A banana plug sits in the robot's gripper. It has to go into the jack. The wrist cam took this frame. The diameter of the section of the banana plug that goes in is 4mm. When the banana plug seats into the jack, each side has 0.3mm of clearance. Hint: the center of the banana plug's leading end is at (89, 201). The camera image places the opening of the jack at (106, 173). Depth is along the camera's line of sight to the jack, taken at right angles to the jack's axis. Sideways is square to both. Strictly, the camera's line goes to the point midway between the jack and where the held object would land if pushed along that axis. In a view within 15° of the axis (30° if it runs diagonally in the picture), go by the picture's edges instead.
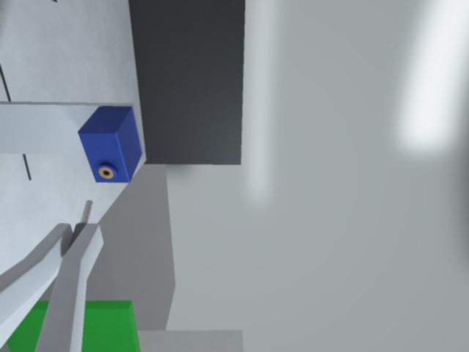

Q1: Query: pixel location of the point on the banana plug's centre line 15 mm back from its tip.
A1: (84, 221)
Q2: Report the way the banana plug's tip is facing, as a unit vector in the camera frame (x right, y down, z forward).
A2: [-0.12, -0.74, 0.66]
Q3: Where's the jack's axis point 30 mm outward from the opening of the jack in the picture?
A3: (89, 202)
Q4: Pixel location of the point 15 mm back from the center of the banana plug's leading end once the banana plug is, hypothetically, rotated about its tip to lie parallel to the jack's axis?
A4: (79, 219)
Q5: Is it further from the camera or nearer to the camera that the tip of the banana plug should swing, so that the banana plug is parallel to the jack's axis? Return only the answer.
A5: further
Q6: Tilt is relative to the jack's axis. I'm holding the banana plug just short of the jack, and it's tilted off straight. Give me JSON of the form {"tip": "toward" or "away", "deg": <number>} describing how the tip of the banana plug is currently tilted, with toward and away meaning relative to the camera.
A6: {"tip": "toward", "deg": 5}
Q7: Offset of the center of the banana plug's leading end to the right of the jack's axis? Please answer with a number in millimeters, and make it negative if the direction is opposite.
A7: 0
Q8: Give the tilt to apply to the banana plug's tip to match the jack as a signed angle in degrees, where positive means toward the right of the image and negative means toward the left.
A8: +11°
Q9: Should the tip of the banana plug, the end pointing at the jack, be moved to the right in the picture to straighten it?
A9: Yes
